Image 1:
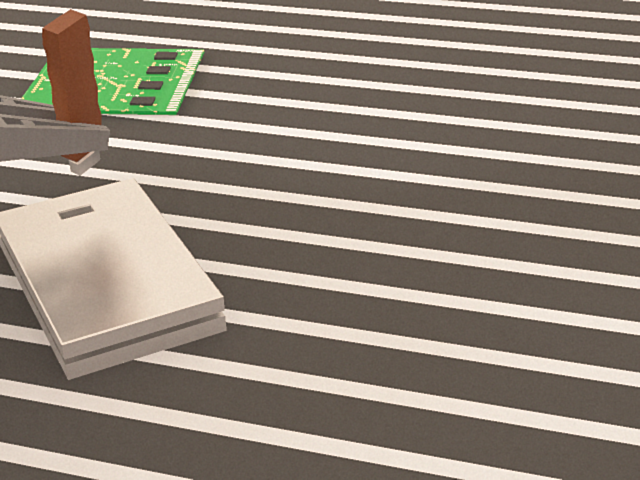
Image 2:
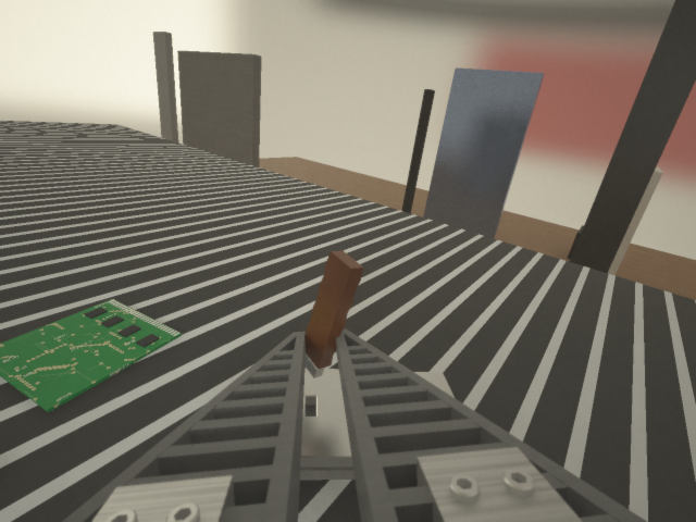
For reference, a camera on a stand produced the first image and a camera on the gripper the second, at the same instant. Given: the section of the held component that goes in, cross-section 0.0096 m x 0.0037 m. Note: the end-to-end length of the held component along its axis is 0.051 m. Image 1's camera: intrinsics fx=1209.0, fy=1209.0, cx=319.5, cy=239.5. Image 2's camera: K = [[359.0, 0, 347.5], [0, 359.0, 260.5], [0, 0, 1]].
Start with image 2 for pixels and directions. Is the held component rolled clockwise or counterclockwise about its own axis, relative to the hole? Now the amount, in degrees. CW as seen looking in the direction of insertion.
counterclockwise, 32 deg

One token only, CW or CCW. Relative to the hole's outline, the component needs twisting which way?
CW
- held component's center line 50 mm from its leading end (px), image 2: (346, 260)
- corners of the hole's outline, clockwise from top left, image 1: (58, 212), (90, 204), (94, 210), (62, 219)
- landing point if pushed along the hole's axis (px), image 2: (308, 395)
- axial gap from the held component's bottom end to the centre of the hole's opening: 14.1 mm
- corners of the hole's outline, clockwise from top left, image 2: (305, 395), (316, 396), (316, 415), (305, 415)
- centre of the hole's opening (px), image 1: (76, 211)

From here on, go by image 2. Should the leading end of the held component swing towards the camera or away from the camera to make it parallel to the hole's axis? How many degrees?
towards, 1 deg

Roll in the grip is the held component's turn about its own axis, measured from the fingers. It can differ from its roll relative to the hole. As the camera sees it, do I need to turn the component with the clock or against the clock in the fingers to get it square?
with

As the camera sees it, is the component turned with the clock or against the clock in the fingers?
against
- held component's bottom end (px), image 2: (311, 369)

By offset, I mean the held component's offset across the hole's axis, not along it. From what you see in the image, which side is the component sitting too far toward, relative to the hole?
The left

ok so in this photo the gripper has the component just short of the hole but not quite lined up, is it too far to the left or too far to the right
too far to the left
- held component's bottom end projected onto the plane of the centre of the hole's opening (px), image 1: (91, 205)

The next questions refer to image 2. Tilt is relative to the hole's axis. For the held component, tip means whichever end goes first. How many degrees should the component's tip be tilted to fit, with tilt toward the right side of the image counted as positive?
9°

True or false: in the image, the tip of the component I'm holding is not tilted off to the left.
False
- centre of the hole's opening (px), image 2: (311, 405)
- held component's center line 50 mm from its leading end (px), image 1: (64, 23)
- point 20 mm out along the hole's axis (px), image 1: (67, 154)
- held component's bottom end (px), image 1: (85, 166)
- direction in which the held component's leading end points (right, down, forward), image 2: [-0.28, 0.87, 0.40]

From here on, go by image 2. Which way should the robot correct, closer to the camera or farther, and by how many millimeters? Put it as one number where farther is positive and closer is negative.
-5.1 mm

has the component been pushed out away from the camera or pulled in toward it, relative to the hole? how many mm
pushed out away from the camera, 5.1 mm
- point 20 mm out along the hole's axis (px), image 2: (315, 366)
